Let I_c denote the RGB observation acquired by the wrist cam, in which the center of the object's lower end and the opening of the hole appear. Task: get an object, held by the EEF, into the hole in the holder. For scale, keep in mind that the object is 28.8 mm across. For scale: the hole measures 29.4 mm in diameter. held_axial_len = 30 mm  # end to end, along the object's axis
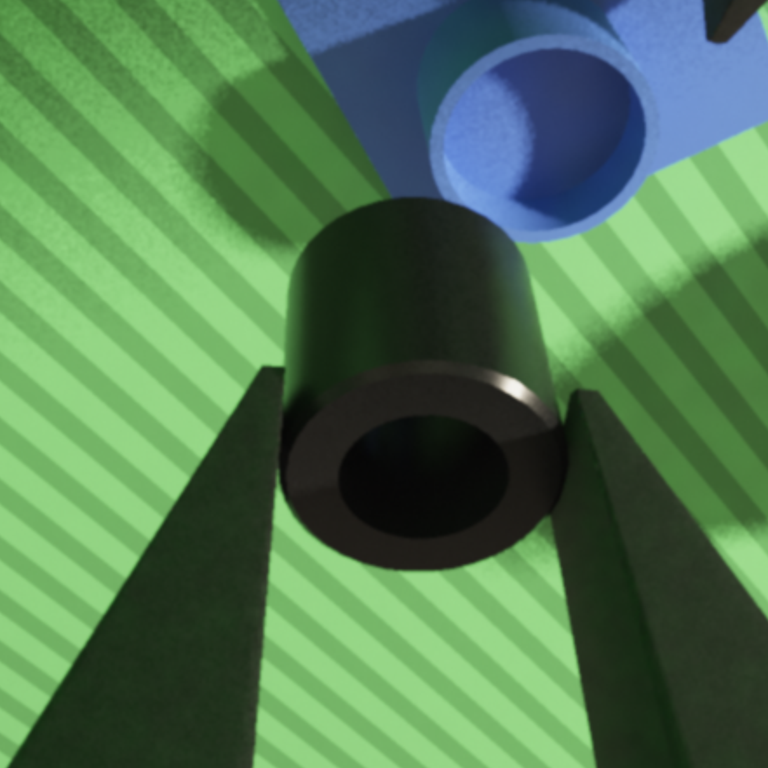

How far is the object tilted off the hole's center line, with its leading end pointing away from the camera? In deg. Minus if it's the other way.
-2
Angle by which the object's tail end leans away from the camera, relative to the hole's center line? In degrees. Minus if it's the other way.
2
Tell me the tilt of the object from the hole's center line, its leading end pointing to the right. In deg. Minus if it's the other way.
3
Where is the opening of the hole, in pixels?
[544, 143]
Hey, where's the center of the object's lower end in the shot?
[408, 301]
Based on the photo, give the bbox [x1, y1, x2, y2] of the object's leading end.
[287, 196, 531, 394]
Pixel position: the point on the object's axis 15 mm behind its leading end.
[415, 383]
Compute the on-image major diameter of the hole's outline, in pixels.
206
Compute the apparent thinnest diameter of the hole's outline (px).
177
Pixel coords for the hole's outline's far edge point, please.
[564, 227]
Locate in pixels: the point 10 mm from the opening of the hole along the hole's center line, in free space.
[557, 175]
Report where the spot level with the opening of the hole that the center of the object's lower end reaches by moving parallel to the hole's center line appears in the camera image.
[385, 147]
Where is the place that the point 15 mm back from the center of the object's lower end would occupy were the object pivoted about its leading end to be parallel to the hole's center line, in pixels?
[420, 377]
